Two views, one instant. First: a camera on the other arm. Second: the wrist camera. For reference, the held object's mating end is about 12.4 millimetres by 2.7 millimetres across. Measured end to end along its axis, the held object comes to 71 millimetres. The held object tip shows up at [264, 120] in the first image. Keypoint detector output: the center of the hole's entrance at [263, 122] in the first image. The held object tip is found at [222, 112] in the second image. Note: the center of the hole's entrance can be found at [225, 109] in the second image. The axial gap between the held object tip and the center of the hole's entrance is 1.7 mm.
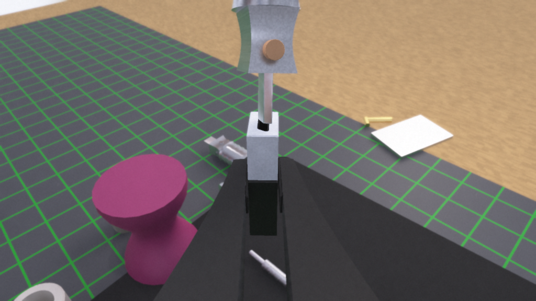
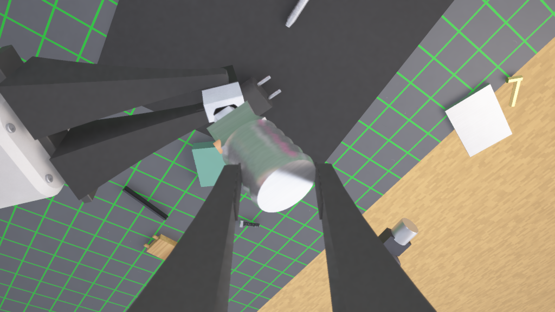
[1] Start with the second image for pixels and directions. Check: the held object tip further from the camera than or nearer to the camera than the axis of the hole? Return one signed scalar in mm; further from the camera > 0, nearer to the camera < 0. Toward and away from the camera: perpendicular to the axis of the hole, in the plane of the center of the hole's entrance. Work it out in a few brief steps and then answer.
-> The second image: tip at [222, 112], hole at [225, 109]
The first image: tip at [264, 120], hole at [263, 122]
Let g be the gap along the axis, d the offset away from the second image's camera, and s the offset to the right in the second image
s ≈ -2.0 mm
In the second image it looks 1.2 mm out along the axis: 0.46 g + 0.89 d + 0.01 s = 1.2
In the first image it looks 0.7 mm out along the axis: 0.9 g - 0.04 d + 0.42 s = 0.7
Solving: g = 1.7 mm, d = 0.5 mm
Answer: +0.5
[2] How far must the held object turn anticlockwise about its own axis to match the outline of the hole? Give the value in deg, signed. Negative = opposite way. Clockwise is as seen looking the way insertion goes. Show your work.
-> Across its tip, its midline runs from [213, 118] to [231, 106]
Matched to the hole, that would run from [212, 116] to [232, 108]
So it's rolled about 15° anticlockwise
Answer: -15
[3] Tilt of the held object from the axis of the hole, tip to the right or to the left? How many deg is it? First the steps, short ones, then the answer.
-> Tip at [222, 112]
50 mm back along its center line: [264, 159]
If it were straight, that would be at [234, 169]
The difference has a component of 31.2 px to the right
At about 2.44 px/mm, that's 31.2 / 2.44 = 12.8 mm
Its rear end leans asin(12.8 / 50) = 15° that way, so its tip points to the left
Answer: 15 deg left
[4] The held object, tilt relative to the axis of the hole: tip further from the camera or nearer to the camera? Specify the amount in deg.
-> 0 deg
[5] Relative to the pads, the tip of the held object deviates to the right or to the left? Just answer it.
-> left
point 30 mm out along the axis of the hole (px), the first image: [262, 37]
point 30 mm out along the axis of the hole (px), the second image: [232, 139]
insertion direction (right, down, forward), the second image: [-0.22, -0.56, 0.80]
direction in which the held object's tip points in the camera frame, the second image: [-0.46, -0.48, 0.75]
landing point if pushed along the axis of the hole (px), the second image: [222, 111]
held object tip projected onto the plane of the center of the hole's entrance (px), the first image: [264, 125]
